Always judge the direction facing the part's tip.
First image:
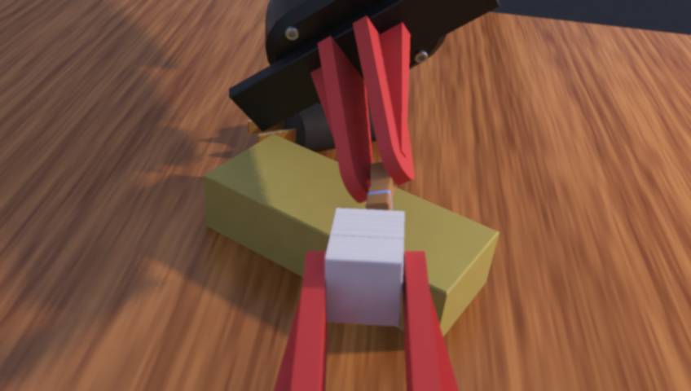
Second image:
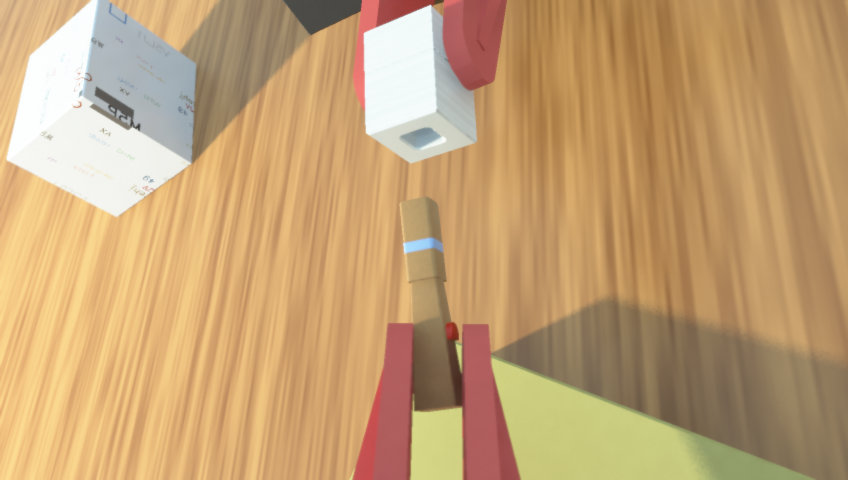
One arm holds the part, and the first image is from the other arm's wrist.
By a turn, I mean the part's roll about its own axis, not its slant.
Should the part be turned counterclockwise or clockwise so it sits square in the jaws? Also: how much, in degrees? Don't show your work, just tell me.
20° counterclockwise
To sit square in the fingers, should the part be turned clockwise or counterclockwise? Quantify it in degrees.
20° counterclockwise
